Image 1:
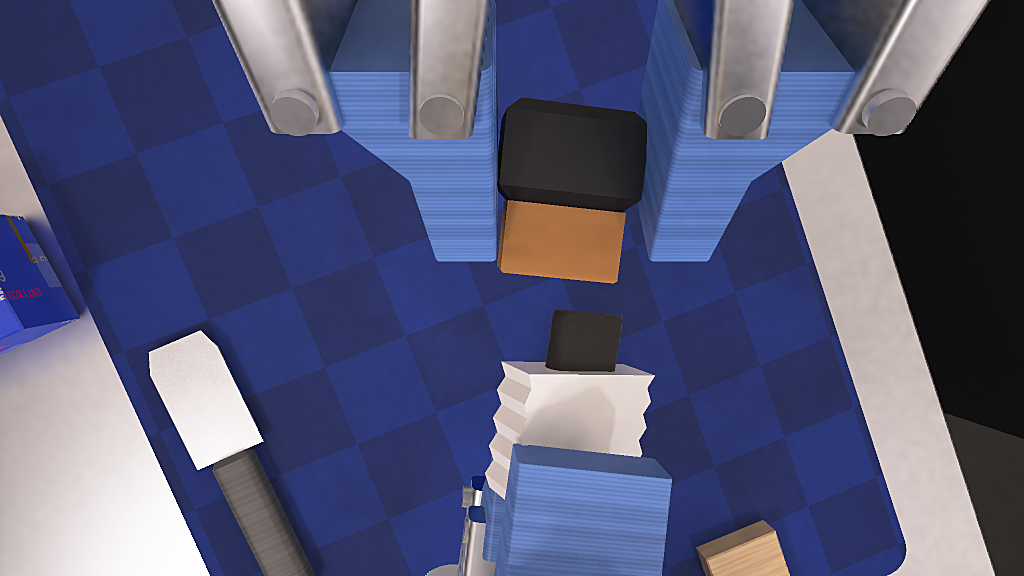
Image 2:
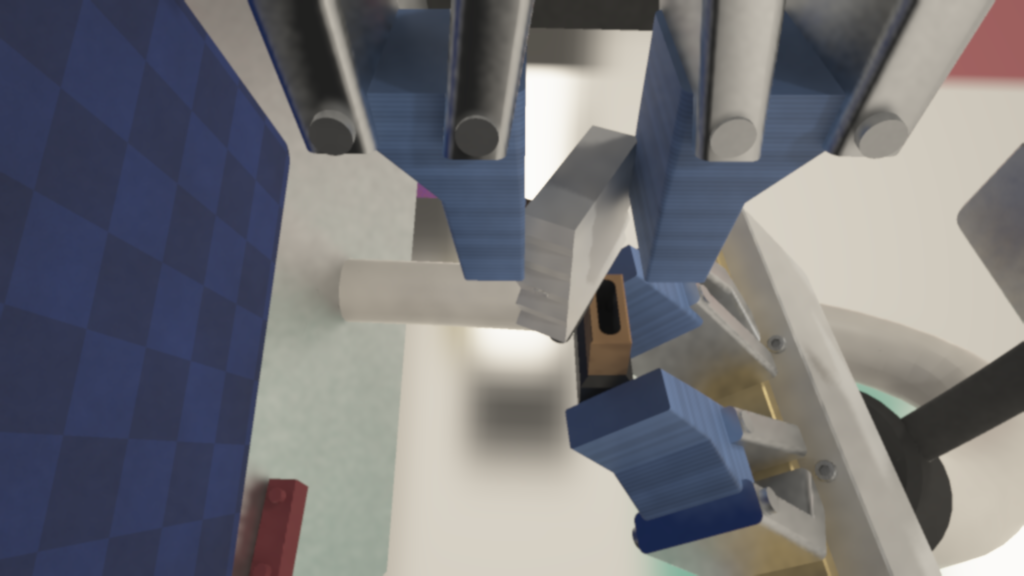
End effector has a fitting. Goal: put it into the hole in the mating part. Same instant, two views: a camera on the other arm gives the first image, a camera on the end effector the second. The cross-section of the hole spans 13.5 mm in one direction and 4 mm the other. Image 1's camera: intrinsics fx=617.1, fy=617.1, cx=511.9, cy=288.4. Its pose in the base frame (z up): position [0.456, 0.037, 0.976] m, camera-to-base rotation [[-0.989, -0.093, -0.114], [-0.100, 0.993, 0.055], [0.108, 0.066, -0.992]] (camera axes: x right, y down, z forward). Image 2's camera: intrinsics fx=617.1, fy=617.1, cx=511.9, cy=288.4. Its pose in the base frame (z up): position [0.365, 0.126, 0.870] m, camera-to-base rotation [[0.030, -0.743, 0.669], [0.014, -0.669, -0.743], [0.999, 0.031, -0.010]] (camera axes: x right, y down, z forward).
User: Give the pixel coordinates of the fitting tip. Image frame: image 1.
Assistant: (589, 313)

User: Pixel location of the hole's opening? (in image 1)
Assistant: (555, 275)

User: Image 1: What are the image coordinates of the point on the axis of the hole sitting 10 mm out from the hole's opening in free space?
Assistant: (547, 342)

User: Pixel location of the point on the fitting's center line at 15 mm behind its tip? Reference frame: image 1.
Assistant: (575, 404)

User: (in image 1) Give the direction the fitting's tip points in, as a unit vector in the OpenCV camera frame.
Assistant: [0.14, -0.99, -0.07]

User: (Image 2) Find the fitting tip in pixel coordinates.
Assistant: (571, 316)

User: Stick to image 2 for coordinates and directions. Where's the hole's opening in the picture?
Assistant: (607, 306)

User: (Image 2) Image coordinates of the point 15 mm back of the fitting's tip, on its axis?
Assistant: (577, 251)

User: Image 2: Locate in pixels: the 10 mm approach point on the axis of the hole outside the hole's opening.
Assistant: (611, 268)

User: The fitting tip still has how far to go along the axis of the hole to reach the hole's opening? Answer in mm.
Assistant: 6.0 mm

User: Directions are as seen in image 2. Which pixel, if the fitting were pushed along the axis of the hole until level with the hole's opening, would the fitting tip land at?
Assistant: (570, 338)

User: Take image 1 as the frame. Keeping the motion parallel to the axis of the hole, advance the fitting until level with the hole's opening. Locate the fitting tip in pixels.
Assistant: (593, 275)

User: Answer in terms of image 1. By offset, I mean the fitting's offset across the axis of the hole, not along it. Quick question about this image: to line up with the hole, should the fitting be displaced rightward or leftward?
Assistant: It should be displaced leftward.

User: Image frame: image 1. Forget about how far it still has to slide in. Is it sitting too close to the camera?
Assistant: No

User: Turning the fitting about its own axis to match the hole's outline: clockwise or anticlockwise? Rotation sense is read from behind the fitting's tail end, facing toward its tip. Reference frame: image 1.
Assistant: anticlockwise

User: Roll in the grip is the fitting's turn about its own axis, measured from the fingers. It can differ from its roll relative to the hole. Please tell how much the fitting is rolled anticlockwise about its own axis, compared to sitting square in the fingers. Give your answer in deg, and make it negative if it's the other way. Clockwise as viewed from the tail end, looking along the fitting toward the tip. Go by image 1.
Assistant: -26

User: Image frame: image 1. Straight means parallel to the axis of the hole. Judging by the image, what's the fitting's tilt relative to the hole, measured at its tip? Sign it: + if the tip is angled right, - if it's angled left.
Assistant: 2°

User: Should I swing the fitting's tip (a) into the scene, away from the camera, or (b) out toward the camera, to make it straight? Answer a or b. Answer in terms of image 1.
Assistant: b

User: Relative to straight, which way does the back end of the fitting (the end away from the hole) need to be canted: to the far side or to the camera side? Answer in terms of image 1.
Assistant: Far side
